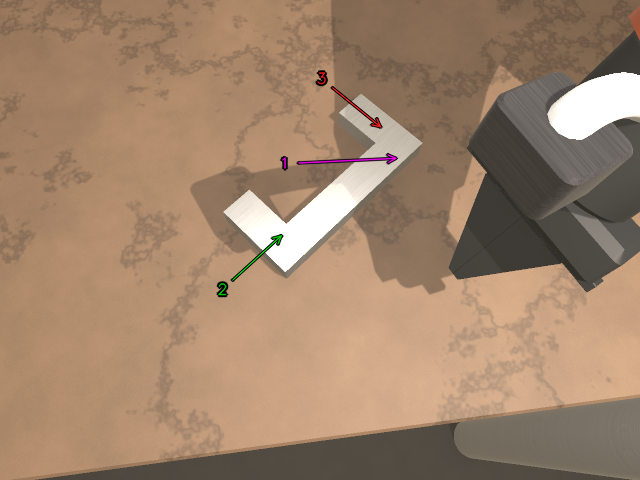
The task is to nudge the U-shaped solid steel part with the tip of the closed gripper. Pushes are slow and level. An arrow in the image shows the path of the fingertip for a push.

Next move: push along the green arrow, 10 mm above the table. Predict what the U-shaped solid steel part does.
It slides along with almost no turn.
